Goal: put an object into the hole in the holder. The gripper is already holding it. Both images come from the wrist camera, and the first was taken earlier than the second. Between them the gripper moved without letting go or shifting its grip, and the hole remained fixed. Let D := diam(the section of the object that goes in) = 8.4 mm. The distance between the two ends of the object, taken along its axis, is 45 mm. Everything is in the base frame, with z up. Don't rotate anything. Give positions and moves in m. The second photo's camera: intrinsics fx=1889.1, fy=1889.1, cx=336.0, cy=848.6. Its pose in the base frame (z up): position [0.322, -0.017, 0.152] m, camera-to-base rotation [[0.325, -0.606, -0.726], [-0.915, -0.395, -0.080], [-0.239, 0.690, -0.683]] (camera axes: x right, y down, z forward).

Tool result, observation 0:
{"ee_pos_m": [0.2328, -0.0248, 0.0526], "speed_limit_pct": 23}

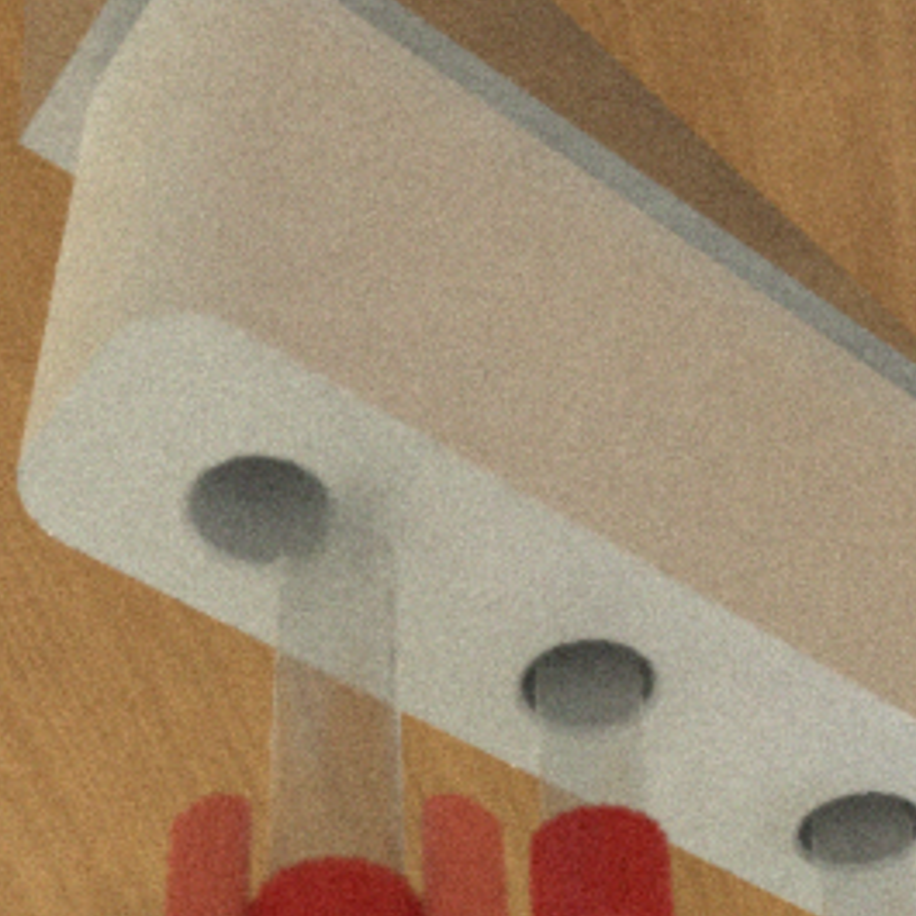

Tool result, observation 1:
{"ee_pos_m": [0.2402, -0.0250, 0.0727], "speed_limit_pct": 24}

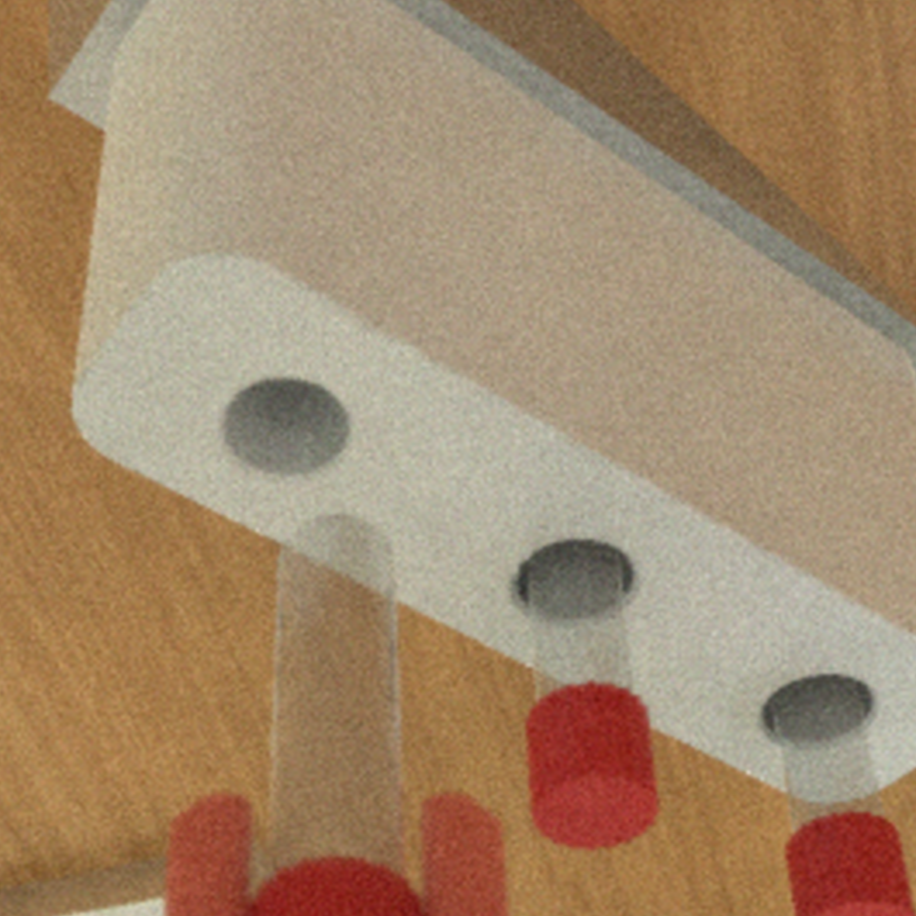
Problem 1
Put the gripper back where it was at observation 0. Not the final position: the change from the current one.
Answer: [-0.0074, 0.0002, -0.0201]
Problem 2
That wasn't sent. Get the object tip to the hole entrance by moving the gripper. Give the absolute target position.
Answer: [0.2330, -0.0175, 0.0515]
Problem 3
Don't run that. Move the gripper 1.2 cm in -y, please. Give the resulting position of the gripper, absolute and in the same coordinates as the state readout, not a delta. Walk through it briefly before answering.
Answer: Now at [0.2402, -0.0250, 0.0727]
Move by [0.0000, -0.0120, 0.0000]
x: 0.2402 + 0.0000 = 0.2402
y: -0.0250 - 0.0120 = -0.0370
z: 0.0727 + 0.0000 = 0.0727
Final answer: [0.2402, -0.0370, 0.0727]
